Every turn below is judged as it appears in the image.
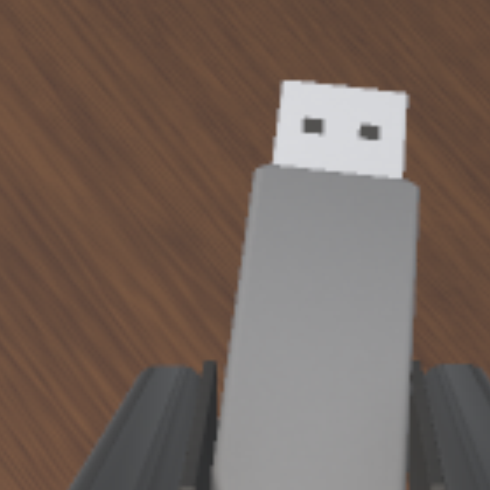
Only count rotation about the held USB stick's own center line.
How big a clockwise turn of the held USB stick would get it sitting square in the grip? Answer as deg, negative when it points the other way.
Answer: -4.5
